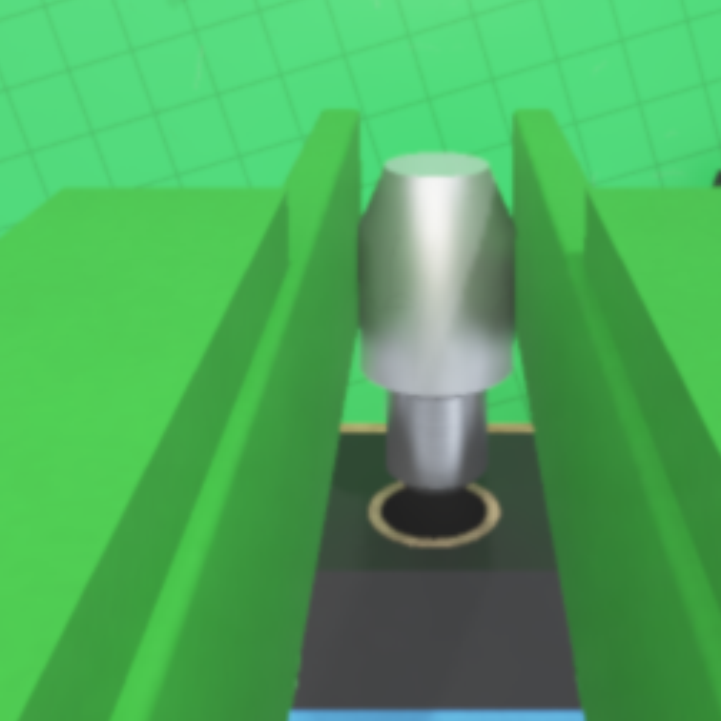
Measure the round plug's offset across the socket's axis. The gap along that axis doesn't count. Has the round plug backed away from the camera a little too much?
Yes
